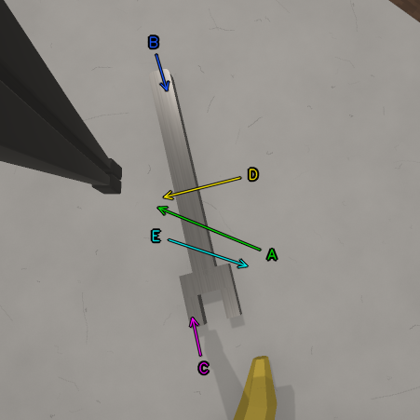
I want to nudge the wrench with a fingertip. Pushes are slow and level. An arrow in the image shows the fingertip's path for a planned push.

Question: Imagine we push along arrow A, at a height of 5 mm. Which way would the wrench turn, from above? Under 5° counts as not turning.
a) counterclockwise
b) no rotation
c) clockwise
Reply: c
